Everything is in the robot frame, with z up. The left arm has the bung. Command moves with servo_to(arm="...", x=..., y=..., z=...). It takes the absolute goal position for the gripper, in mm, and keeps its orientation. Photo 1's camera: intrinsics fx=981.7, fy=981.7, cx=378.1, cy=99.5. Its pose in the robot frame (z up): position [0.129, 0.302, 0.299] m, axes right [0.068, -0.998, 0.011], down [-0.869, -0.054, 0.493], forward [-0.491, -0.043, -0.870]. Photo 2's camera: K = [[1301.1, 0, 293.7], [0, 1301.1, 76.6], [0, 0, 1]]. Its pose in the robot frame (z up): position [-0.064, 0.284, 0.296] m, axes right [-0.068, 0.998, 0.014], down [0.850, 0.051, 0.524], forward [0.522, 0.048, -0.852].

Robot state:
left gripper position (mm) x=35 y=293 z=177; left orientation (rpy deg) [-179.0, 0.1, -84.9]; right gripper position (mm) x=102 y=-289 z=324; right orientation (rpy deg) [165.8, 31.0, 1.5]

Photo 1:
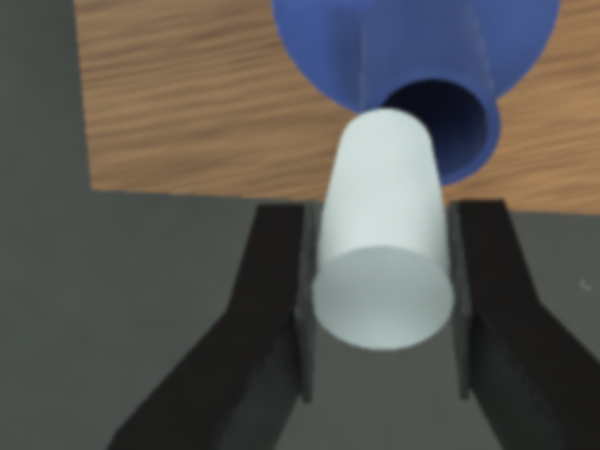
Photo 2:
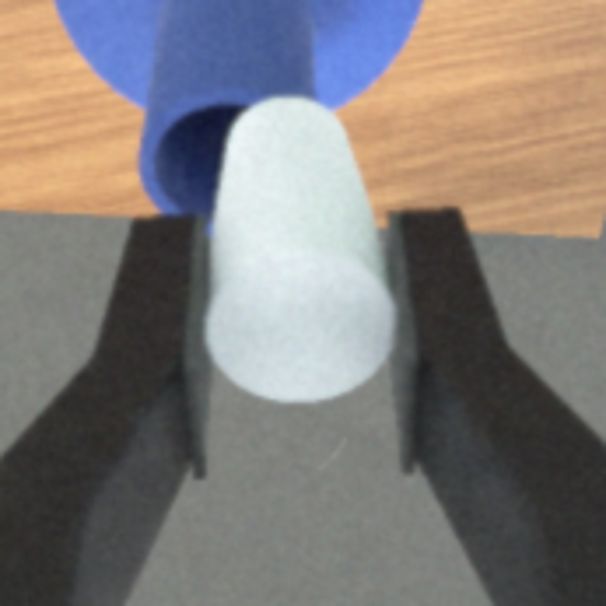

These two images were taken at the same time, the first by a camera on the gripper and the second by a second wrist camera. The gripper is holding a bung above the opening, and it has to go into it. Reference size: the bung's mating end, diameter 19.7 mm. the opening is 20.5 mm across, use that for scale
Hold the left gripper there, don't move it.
servo_to(arm="left", x=35, y=293, z=177)

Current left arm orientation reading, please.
[-179.0, 0.1, -84.9]
